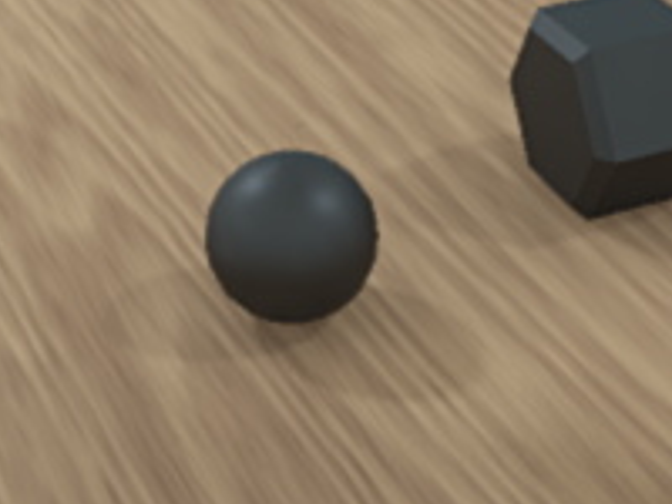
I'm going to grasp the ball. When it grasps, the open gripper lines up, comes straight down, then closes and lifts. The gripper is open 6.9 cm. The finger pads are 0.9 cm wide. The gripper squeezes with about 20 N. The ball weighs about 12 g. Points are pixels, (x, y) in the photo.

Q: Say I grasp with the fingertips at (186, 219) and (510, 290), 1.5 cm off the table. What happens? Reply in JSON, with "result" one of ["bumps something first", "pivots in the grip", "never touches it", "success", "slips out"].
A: {"result": "success"}
